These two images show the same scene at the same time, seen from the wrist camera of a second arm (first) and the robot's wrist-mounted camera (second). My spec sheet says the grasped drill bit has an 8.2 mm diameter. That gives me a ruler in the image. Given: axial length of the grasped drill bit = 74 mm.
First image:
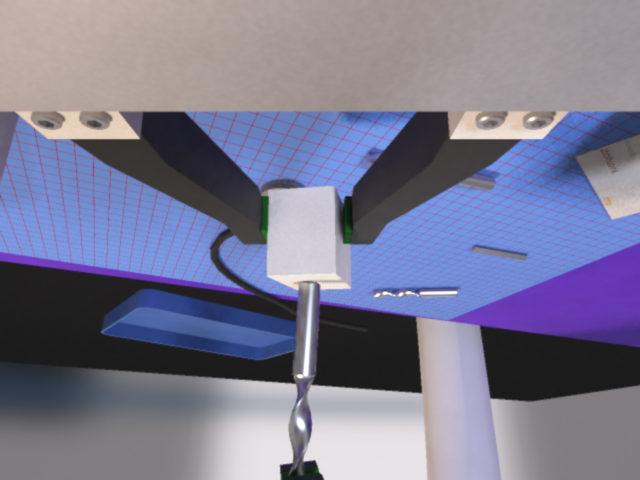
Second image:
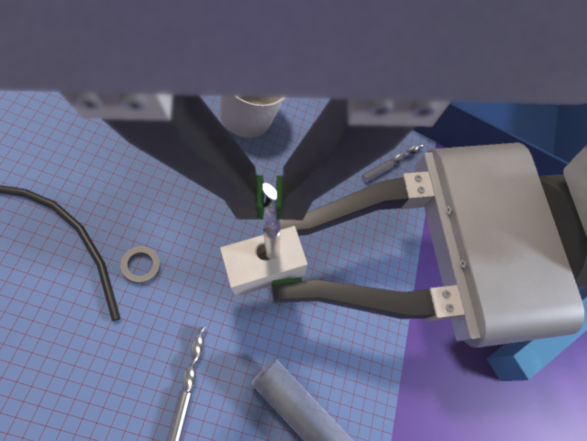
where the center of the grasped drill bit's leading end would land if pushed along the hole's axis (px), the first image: (310, 281)
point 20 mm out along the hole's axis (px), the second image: (263, 241)
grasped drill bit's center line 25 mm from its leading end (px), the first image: (305, 352)
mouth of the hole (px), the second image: (264, 251)
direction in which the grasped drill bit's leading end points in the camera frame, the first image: [0.06, -0.97, 0.22]
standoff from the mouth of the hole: 0.4 mm
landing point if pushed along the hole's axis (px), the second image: (272, 252)

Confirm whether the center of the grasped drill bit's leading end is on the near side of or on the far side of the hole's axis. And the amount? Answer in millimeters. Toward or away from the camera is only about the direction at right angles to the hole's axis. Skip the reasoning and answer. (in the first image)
4.4 mm to the near side
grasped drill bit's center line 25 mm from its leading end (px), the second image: (271, 236)
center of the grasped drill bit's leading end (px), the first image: (310, 282)
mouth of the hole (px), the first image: (307, 283)
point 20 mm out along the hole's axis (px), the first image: (307, 337)

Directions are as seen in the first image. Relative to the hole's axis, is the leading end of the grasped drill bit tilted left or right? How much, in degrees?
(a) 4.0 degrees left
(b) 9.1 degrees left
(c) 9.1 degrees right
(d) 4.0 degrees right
d

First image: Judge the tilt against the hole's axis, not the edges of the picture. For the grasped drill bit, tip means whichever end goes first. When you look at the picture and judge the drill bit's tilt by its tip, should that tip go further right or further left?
The tip should go further left.
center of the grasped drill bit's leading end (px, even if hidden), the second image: (272, 252)

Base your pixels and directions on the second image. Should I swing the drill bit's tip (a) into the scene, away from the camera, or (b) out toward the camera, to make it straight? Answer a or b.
a

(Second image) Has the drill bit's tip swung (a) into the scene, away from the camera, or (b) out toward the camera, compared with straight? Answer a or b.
b
